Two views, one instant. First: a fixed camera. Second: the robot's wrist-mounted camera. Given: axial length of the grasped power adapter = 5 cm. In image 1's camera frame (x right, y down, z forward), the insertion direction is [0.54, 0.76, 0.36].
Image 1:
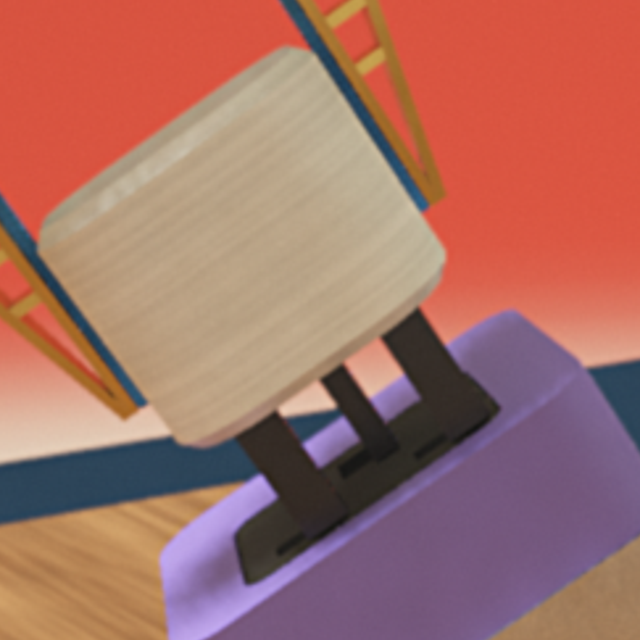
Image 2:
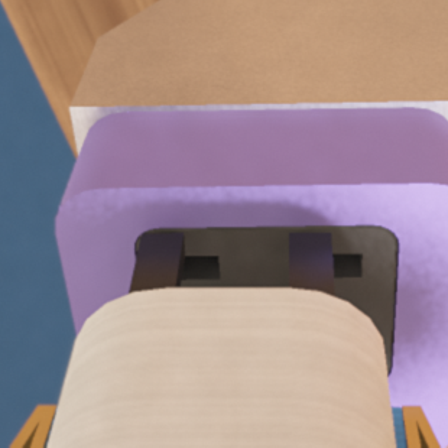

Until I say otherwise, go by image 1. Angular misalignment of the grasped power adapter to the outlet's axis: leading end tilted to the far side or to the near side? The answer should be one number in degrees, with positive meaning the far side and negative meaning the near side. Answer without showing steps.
-1
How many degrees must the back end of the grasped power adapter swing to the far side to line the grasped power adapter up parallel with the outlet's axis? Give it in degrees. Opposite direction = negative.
-1
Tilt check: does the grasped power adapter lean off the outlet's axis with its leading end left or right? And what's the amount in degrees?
0°
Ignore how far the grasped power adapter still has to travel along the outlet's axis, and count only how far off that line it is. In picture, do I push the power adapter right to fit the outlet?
No
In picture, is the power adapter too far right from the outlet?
Yes
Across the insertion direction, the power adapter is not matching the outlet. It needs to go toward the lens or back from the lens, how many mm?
Back from the lens, 5.7 mm.
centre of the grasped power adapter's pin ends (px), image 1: [392, 462]
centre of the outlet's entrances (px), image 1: [360, 474]
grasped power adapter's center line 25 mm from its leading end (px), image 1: [283, 305]
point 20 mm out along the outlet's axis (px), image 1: [275, 352]
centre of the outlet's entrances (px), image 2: [269, 311]
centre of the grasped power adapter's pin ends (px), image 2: [239, 287]
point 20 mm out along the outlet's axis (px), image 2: [266, 414]
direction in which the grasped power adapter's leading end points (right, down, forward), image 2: [0.00, -0.53, 0.85]
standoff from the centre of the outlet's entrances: 0.3 mm
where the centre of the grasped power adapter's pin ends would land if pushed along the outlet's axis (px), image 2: [239, 286]
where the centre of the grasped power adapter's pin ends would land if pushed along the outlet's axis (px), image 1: [393, 463]
